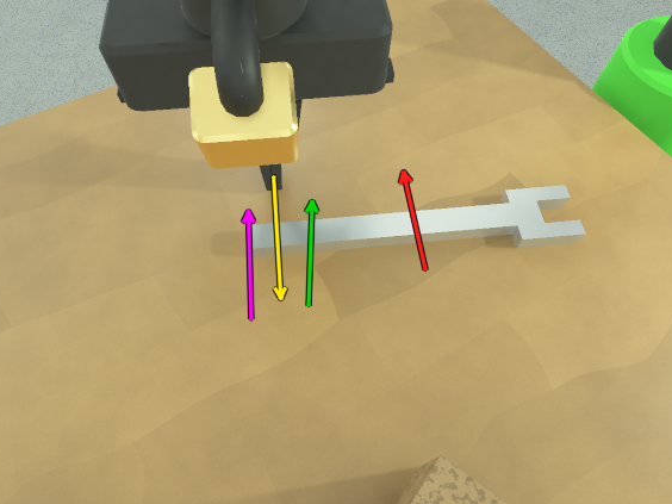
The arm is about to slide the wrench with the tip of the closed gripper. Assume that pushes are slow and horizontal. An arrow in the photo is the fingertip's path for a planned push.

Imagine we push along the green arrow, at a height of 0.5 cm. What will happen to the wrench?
It slides, and turns clockwise by about 20° (seen from above).
